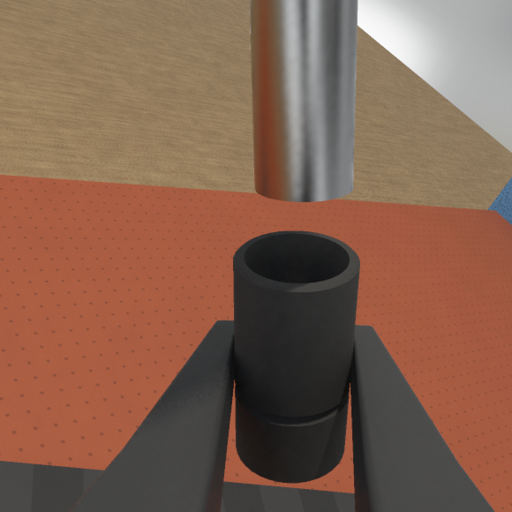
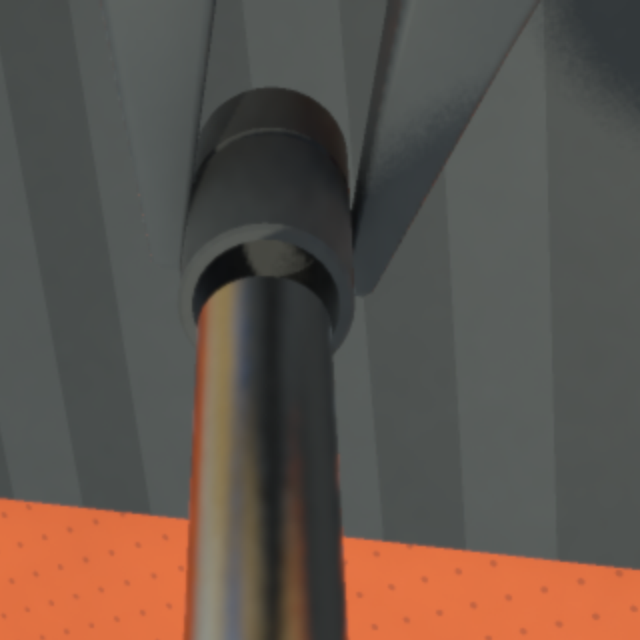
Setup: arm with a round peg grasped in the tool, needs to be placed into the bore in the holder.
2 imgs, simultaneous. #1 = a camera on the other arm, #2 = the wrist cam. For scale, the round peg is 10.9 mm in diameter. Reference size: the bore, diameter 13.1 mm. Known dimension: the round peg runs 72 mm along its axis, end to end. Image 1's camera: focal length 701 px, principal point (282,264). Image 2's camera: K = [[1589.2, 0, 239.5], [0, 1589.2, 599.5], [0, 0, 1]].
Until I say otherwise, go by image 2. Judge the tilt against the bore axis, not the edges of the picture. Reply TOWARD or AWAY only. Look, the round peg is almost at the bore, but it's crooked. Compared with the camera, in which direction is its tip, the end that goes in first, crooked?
TOWARD

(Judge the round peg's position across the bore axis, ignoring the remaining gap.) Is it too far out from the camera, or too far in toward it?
Too far in toward the camera, 4 mm.

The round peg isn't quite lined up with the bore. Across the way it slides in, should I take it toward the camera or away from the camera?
away

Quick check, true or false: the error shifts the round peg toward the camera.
True
